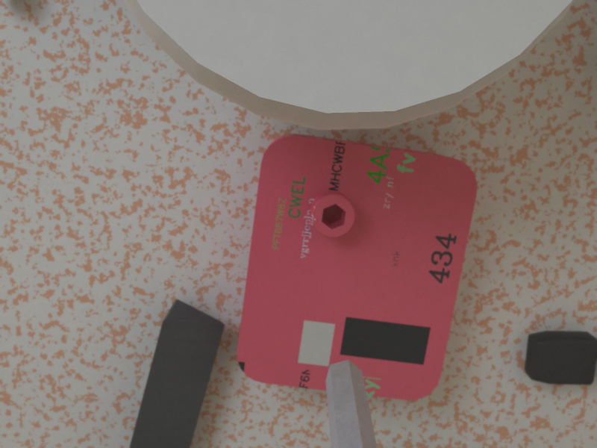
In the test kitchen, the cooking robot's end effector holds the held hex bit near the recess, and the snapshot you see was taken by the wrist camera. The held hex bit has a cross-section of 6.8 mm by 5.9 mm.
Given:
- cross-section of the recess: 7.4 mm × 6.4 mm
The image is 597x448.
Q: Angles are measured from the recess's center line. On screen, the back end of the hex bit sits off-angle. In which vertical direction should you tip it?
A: Up

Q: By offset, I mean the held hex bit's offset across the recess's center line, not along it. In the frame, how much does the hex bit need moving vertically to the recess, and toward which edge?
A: 17.5 mm, toward the top edge

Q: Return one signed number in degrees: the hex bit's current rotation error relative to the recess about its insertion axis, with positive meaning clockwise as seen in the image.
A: 5

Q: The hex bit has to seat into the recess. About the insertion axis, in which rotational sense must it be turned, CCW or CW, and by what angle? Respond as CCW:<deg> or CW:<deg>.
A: CCW:5

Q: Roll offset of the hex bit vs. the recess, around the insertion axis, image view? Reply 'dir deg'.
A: cw 5

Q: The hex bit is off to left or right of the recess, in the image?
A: Left
